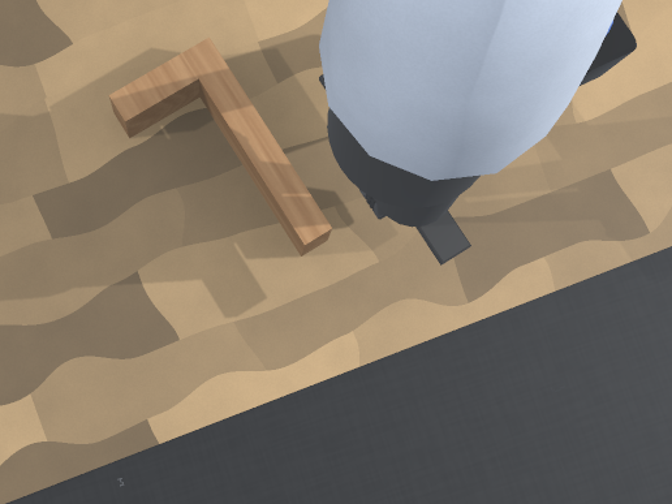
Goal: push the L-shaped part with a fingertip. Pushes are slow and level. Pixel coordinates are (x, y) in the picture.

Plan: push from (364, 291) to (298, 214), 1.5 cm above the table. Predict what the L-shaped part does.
It slides along with almost no turn.
